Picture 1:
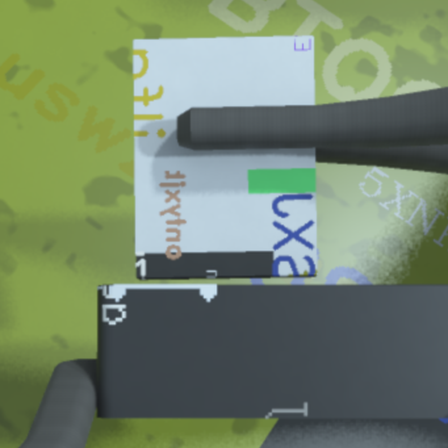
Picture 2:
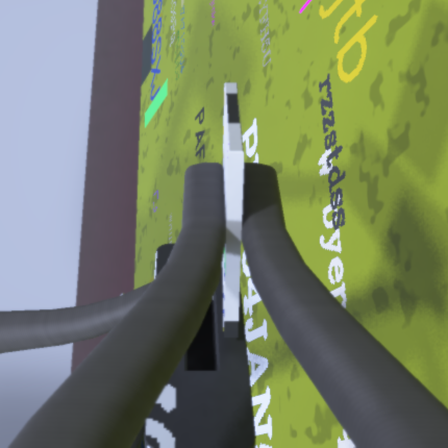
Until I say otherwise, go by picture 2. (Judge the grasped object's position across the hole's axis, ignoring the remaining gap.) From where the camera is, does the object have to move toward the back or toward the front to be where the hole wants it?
front

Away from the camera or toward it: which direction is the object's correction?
Toward the camera.

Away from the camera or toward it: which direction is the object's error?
Away from the camera.

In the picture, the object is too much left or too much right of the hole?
Too much right

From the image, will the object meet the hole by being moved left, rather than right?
Yes

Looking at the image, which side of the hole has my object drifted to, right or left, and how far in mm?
Right, 5 mm
